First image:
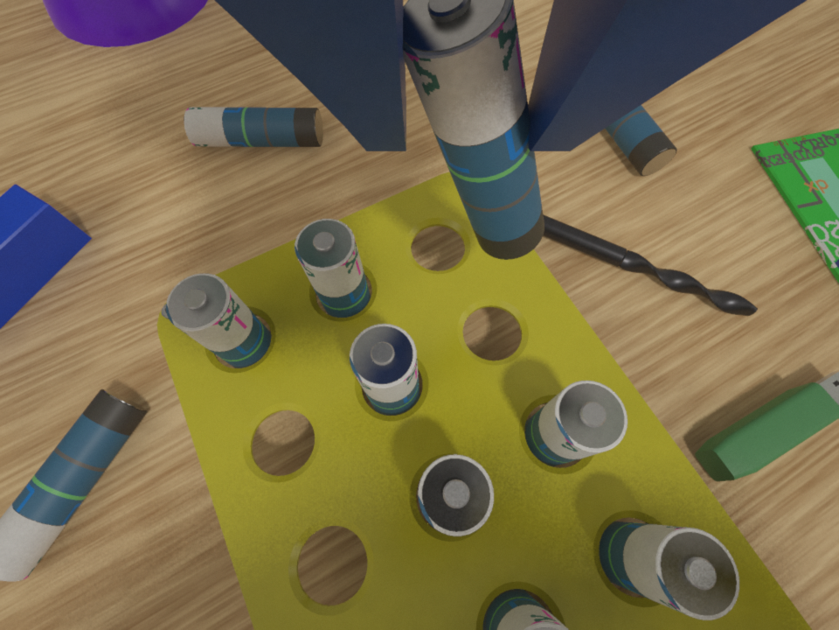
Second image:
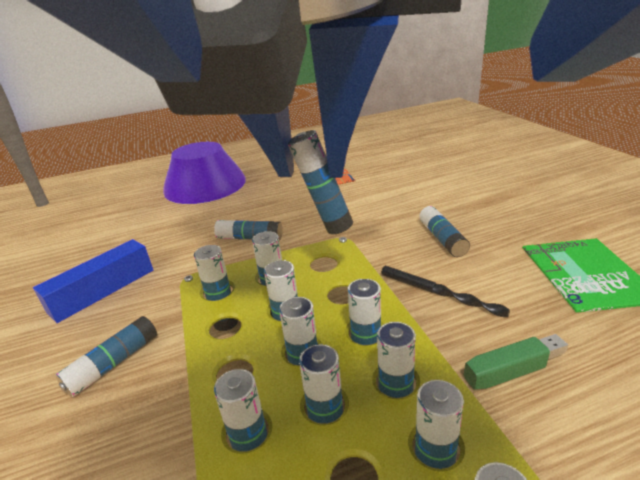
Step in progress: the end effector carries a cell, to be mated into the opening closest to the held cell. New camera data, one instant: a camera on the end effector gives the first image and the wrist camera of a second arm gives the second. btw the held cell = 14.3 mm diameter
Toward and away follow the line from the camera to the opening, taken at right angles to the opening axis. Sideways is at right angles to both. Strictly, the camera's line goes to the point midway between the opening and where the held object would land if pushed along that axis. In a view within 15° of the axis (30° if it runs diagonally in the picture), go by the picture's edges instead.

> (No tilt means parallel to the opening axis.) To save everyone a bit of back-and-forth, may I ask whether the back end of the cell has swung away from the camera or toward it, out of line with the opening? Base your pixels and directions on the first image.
Toward
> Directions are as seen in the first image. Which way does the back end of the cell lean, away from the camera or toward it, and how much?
Toward the camera, 7 degrees.
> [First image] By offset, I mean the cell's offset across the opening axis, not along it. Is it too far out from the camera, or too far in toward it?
Too far out from the camera, 9.3 mm.
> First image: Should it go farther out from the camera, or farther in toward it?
Farther in toward the camera, 9.3 mm.
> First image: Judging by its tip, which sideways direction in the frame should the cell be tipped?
Left
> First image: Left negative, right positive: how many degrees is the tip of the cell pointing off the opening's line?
16°
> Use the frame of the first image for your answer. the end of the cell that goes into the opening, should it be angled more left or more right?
left
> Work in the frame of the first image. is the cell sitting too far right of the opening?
no
